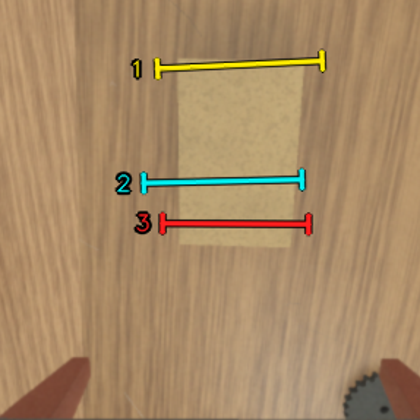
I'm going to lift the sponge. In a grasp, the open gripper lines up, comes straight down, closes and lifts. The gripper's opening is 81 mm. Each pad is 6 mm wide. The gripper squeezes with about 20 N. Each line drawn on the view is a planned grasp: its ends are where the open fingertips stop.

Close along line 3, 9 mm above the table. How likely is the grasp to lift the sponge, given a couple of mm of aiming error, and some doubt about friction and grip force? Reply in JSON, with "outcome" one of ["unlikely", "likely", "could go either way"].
{"outcome": "likely"}
